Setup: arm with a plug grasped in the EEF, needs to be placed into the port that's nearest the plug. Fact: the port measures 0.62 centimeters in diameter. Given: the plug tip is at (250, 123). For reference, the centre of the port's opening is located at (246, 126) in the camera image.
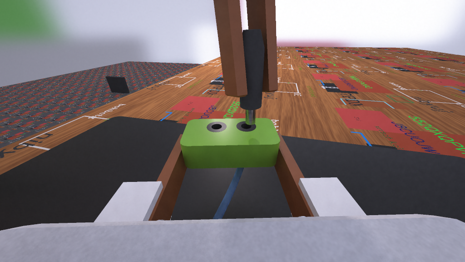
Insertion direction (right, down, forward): [0.01, 0.83, 0.55]
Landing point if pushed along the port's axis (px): (249, 130)
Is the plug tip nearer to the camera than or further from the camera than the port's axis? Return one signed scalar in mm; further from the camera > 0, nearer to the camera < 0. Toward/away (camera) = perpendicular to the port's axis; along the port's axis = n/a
-4.5
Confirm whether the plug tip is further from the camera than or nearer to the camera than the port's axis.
Nearer
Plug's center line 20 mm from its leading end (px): (250, 88)
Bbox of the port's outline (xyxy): [241, 123, 251, 128]
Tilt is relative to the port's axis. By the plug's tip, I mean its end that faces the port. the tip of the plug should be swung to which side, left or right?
left
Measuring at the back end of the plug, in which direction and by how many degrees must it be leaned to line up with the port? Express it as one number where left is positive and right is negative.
-2°
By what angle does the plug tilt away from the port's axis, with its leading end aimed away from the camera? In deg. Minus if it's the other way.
0
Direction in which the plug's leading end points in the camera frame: [0.05, 0.84, 0.54]
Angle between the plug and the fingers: 16°
